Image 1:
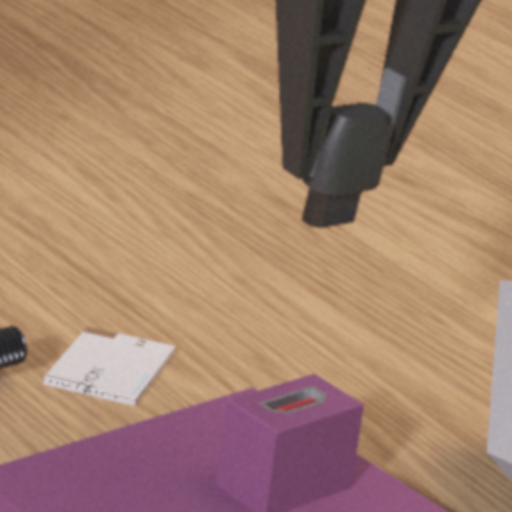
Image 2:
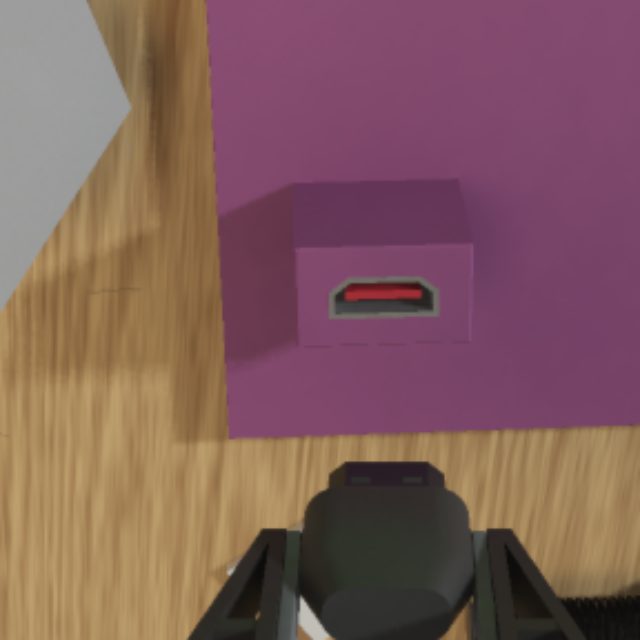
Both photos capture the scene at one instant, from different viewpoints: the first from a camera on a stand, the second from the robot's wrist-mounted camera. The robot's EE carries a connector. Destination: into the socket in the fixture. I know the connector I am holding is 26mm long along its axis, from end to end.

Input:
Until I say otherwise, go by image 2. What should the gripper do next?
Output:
Swing the connector's tail end 3.0° right and 4.8° away from the camera, pivoting on its tip. Shift the connector 2 mm right and 1 mm away from the camera. Then slide it straight in.
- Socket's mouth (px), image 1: (296, 401)
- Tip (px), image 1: (330, 221)
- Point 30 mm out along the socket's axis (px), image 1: (312, 279)
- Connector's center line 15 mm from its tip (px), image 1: (346, 159)
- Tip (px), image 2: (386, 476)
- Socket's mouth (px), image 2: (384, 297)
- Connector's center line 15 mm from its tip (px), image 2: (386, 551)
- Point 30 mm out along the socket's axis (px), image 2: (397, 415)
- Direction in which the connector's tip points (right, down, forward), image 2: [0.00, -0.36, 0.93]
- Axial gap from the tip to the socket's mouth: 44 mm
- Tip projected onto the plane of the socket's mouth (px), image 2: (369, 292)
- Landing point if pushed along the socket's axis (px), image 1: (306, 400)
